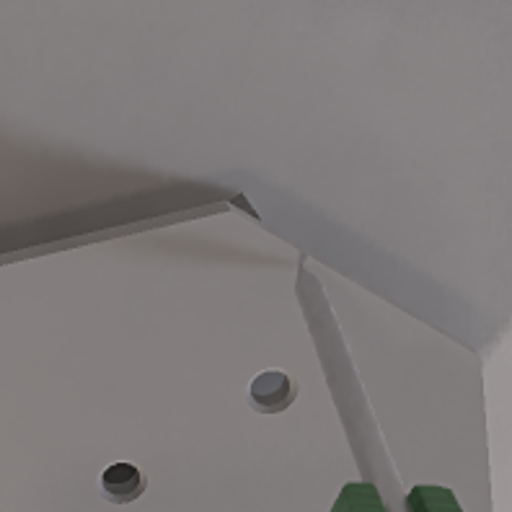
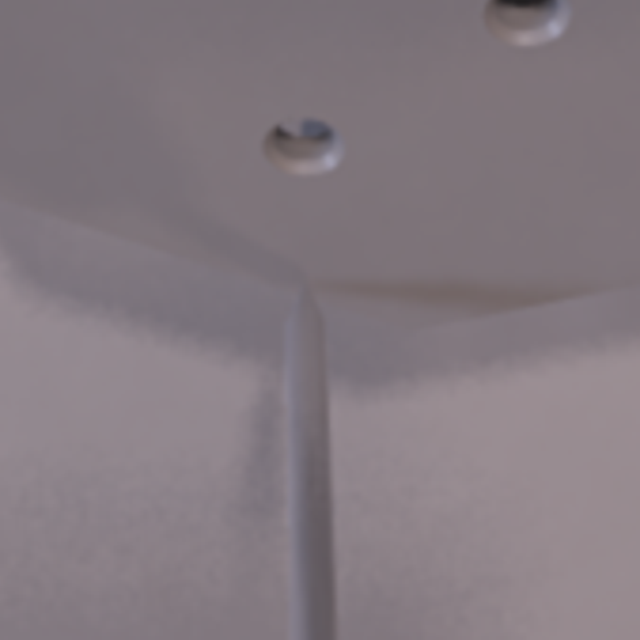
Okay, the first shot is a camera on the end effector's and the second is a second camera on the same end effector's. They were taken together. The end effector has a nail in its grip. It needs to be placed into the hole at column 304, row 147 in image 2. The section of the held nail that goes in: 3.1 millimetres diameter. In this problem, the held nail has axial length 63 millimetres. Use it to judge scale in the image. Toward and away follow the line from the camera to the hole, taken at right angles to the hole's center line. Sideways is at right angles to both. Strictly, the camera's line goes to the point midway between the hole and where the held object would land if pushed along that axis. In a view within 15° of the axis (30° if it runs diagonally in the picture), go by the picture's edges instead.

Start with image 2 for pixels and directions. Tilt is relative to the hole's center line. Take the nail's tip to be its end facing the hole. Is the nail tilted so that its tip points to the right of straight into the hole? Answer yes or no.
no
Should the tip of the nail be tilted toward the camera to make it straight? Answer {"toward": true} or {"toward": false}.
{"toward": true}
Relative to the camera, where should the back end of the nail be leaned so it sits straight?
Away from the camera
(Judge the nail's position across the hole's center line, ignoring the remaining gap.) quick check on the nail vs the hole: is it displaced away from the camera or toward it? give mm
away from the camera, 15.8 mm
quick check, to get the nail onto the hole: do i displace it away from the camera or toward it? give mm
toward the camera, 15.8 mm
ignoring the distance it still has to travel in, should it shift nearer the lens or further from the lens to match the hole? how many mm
nearer the lens, 15.8 mm
